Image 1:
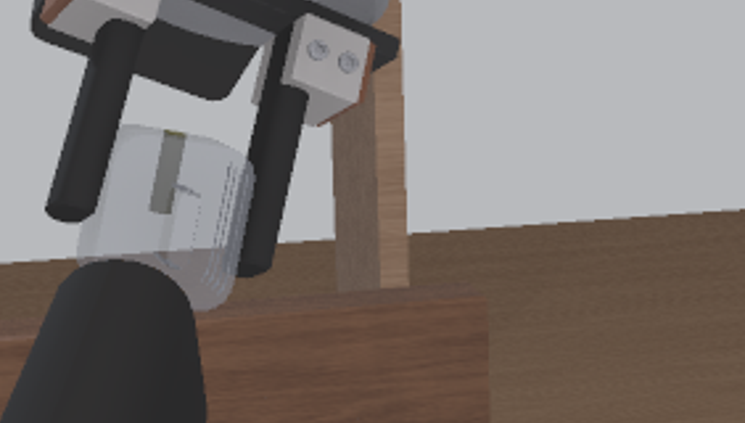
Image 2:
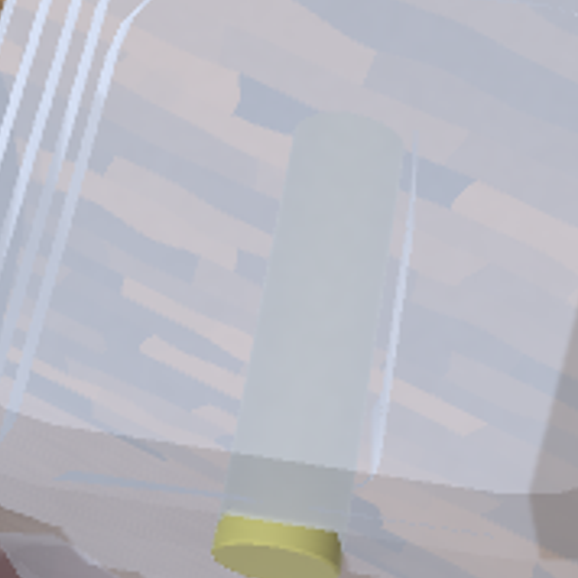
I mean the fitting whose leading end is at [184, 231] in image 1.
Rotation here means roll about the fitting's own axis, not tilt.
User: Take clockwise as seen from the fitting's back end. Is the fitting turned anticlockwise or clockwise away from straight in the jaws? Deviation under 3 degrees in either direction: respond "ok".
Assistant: clockwise
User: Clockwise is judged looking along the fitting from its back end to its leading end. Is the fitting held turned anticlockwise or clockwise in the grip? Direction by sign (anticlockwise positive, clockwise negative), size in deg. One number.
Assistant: -9.8
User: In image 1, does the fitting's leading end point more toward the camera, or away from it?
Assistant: toward
